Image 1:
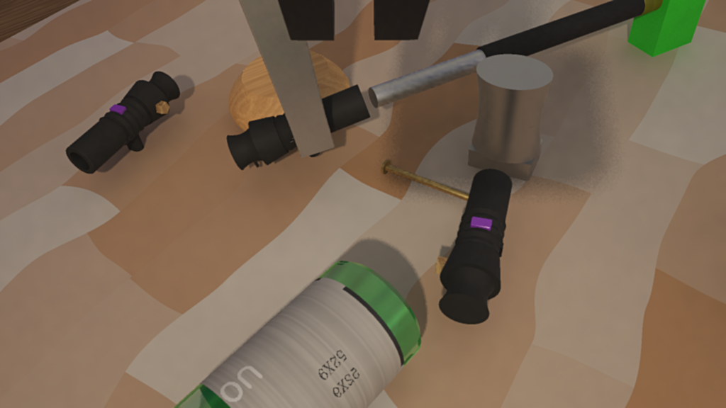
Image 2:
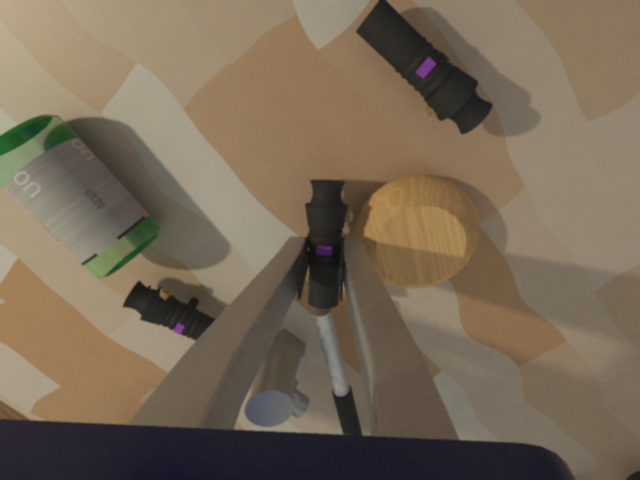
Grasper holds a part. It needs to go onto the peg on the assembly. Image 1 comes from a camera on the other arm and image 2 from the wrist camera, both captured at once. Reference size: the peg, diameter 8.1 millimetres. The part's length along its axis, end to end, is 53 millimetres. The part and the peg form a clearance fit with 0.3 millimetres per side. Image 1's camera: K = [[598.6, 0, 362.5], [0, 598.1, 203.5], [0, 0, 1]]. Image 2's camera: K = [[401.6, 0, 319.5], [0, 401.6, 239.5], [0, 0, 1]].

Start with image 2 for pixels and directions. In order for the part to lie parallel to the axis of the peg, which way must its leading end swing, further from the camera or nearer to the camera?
Further

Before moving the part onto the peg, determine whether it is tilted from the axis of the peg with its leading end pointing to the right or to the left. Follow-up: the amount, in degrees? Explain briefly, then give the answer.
Leading end at (323, 303)
50 mm back along its center line: (327, 188)
If it were straight, that would be at (296, 197)
The difference has a component of 32.6 px to the right
At about 2.52 px/mm, that's 32.6 / 2.52 = 12.9 mm
Its rear end leans asin(12.9 / 50) = 15° that way, so its leading end points to the left
Answer: Left, 15°
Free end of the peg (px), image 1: (373, 97)
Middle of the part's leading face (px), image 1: (364, 100)
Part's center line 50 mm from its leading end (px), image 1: (242, 149)
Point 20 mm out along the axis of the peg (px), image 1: (324, 115)
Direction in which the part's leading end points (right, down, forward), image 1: [0.93, -0.36, -0.07]
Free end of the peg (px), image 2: (321, 310)
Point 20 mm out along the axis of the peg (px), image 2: (311, 272)
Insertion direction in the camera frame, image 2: [0.21, 0.88, 0.42]
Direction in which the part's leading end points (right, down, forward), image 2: [-0.03, 0.97, 0.23]
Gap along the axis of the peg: 3.1 mm
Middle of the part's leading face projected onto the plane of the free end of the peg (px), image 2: (324, 309)
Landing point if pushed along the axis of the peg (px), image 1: (371, 98)

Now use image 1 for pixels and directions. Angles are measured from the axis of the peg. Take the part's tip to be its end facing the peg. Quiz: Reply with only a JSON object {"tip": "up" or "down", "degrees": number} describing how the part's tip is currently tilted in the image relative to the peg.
{"tip": "up", "degrees": 2}

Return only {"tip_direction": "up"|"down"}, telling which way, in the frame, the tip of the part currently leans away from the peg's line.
{"tip_direction": "up"}

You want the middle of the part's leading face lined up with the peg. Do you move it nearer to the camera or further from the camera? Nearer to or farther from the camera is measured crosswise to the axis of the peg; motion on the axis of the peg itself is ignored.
Nearer
